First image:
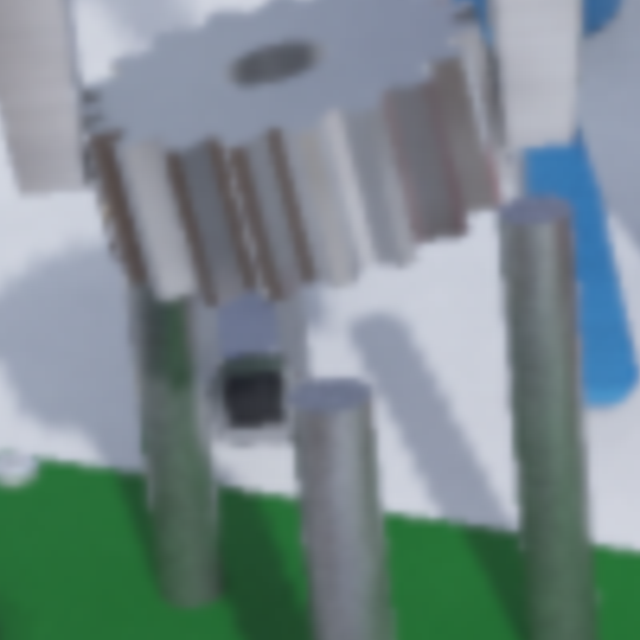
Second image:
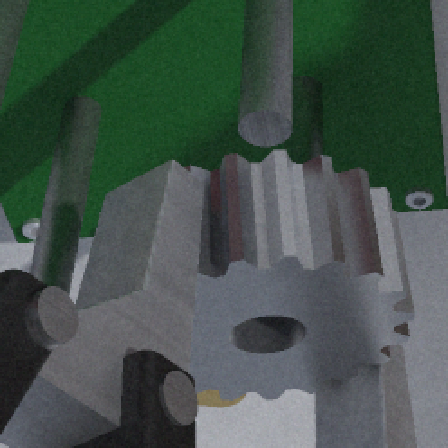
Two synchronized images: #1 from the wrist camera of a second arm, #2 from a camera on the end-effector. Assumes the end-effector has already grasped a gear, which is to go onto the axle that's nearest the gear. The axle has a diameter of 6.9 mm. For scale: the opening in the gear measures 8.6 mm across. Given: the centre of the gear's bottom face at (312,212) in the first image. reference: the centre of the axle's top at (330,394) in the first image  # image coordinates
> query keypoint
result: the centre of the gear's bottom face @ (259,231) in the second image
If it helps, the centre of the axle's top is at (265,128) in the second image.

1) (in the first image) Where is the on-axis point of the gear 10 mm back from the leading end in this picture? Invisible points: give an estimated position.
(284,97)

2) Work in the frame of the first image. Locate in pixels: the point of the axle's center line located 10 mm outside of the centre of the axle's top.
(319,281)

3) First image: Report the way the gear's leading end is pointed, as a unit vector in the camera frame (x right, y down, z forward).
[0.25, 0.89, 0.39]

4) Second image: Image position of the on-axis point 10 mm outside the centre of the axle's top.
(263,190)

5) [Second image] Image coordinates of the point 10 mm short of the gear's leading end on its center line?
(266,310)

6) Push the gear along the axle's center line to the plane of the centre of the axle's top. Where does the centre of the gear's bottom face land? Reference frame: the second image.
(262,130)

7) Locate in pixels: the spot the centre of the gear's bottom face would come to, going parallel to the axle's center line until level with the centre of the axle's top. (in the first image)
(329,392)

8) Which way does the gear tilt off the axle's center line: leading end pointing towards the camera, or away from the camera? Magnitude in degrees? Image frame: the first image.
0 degrees

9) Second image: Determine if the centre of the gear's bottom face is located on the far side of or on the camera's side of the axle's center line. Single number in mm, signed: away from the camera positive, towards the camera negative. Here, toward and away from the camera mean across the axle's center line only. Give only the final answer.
0.3
